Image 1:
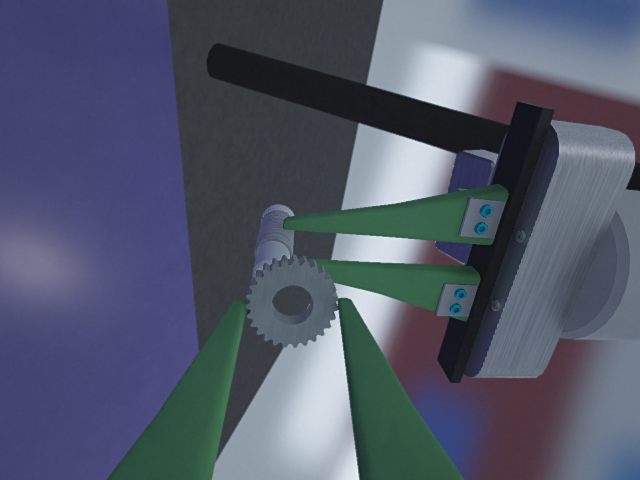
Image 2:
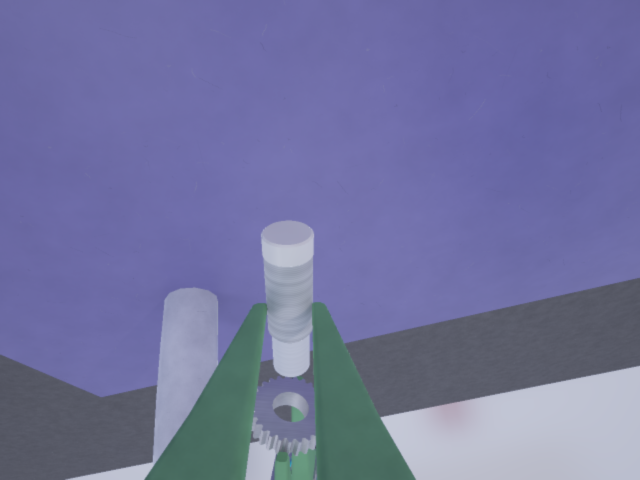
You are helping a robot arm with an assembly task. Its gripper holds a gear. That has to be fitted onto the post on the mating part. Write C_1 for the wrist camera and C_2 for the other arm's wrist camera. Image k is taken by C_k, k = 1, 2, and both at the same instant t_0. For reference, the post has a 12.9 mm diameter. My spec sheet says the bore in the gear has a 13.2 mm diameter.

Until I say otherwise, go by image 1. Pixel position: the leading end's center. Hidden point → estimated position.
(291, 297)

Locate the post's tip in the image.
(270, 277)

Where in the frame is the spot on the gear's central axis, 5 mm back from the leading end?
(292, 302)

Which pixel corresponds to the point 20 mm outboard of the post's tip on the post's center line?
(265, 308)

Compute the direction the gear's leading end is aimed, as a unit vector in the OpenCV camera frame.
[-0.11, -0.23, 0.97]

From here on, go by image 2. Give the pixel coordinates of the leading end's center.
(290, 406)

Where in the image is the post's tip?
(291, 364)

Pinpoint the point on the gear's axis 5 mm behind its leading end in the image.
(288, 415)

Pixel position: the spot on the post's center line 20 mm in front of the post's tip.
(292, 401)

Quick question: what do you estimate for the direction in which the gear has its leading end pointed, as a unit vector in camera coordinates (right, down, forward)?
[0.20, -0.87, -0.46]

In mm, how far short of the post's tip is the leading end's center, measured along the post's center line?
13 mm

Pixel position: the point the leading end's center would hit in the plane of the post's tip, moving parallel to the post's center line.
(289, 382)

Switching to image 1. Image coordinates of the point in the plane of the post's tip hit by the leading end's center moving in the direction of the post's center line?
(292, 278)

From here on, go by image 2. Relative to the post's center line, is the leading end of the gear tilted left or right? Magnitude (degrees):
right, 11.4 degrees

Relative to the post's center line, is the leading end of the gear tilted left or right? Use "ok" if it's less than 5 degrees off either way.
right

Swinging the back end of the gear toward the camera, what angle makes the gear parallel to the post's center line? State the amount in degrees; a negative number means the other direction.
-2.3

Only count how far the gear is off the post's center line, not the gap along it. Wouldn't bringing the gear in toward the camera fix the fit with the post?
No

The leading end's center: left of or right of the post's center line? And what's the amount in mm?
left, 1 mm

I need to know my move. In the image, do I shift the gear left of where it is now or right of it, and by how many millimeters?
Right of it, 1 mm

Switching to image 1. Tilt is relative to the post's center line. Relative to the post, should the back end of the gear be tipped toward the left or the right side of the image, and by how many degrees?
Toward the left side, 3.0 degrees

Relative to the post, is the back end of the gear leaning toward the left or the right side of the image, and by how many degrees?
Toward the right side, 3.0 degrees

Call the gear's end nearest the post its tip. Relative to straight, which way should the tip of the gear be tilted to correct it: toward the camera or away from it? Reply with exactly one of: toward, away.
toward

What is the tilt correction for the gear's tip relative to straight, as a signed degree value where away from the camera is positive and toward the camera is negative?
-11.2°
